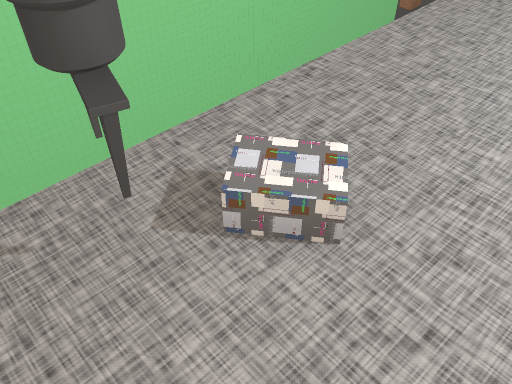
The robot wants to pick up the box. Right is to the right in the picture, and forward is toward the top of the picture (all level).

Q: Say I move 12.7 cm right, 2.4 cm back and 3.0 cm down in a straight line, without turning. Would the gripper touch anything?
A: Yes.
